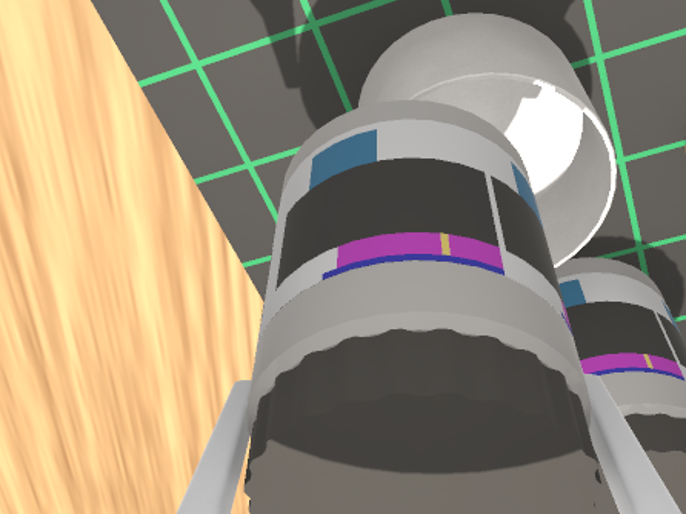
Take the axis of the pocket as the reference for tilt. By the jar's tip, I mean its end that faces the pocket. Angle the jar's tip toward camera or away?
away

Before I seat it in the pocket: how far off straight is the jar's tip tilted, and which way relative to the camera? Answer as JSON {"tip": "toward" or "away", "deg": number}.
{"tip": "toward", "deg": 5}

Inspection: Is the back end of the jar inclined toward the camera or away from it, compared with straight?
The back end is inclined 5° away from the camera.

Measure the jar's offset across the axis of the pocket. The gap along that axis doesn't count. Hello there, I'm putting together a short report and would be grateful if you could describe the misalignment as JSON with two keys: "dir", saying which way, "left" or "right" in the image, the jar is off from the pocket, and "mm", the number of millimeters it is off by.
{"dir": "left", "mm": 20.9}

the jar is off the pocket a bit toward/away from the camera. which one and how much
toward, 7.9 mm

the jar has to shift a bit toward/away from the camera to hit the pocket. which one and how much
away, 7.9 mm
